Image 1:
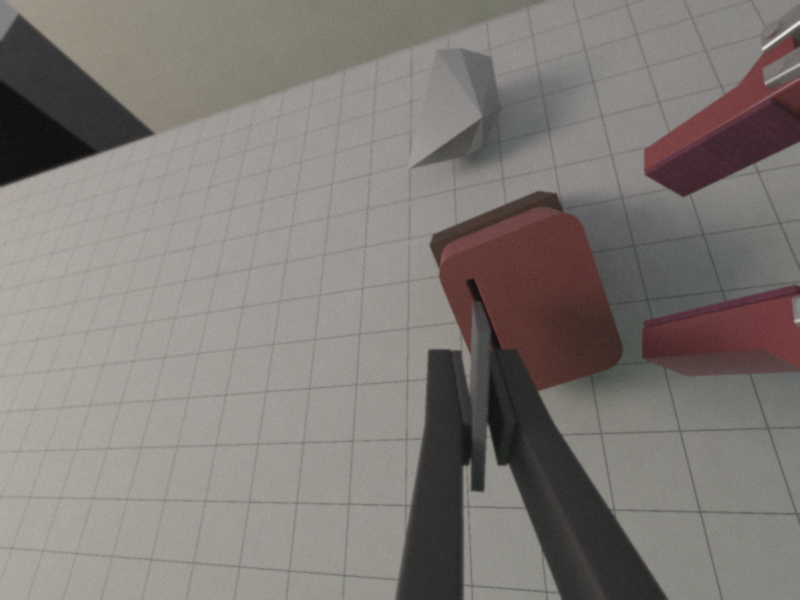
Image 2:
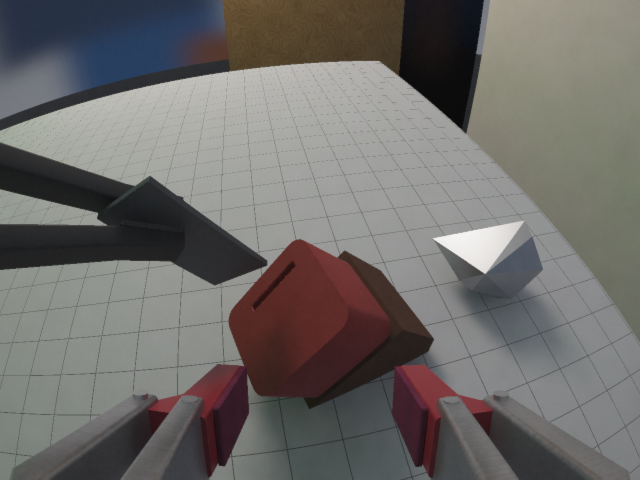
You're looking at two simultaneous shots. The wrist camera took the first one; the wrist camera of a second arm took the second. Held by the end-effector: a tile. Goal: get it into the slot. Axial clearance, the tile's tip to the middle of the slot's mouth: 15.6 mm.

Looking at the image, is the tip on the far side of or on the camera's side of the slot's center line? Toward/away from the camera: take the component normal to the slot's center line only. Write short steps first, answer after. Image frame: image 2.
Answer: Image 2: tip at (240, 273), slot at (272, 286)
Image 1: tip at (474, 346), slot at (485, 318)
Let g be the gap along the axis, d the offset away from image 2's camera, and s the offset downward in image 2
s ≈ -0.7 mm
In image 2 it looks 16.5 mm out along the axis: 0.75 g + 0.67 d = 16.5
In image 1 it looks -5.9 mm across the axis (right is positive): -0.76 d + 0.65 s = -5.9
Solving: g = 15.6 mm, d = 7.2 mm
Answer: far side
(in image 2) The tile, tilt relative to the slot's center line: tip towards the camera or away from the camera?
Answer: away
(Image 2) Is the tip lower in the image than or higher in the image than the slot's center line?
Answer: higher
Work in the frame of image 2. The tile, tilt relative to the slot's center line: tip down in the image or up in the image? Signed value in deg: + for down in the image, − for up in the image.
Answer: 8
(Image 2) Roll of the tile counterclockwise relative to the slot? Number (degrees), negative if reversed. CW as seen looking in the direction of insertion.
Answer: -23
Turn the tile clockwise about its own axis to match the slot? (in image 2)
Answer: no
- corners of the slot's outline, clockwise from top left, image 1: (466, 281), (474, 278), (504, 353), (496, 356)
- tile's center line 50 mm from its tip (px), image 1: (478, 384)
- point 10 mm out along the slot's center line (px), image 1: (487, 326)
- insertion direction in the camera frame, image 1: [0.12, -0.27, 0.96]
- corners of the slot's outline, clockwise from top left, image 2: (292, 261), (294, 265), (253, 310), (251, 305)
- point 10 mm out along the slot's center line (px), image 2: (257, 281)
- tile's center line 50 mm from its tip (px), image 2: (160, 224)
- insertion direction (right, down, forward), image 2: [0.62, 0.32, 0.72]
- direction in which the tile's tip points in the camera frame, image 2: [0.46, 0.42, 0.78]
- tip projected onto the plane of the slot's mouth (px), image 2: (263, 282)
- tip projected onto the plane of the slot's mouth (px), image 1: (473, 331)
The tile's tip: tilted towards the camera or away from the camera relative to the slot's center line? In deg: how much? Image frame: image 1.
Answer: away, 11 degrees
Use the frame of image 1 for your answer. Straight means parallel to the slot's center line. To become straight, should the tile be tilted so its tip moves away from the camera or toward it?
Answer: It should be tilted so its tip moves toward the camera.
